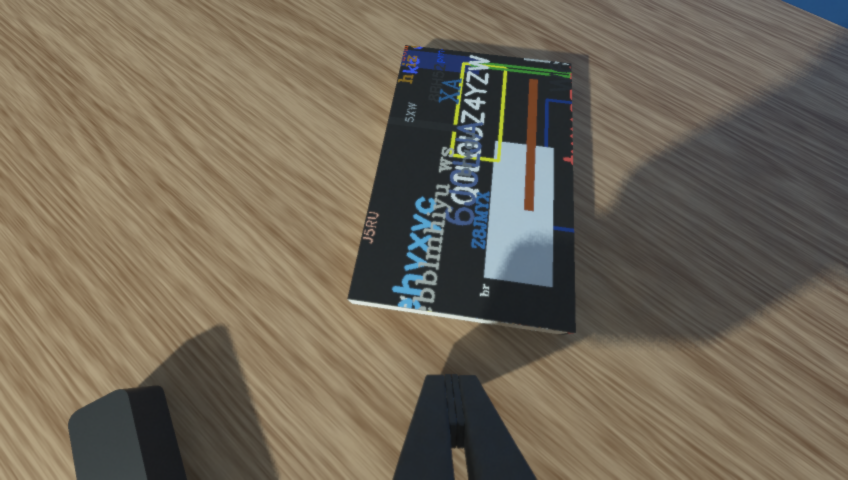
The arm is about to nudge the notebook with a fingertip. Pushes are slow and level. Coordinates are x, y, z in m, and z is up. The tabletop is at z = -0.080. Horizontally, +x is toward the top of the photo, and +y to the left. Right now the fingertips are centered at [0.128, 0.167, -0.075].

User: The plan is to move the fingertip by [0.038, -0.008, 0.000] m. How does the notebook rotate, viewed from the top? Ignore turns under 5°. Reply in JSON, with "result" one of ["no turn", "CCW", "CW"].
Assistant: {"result": "no turn"}
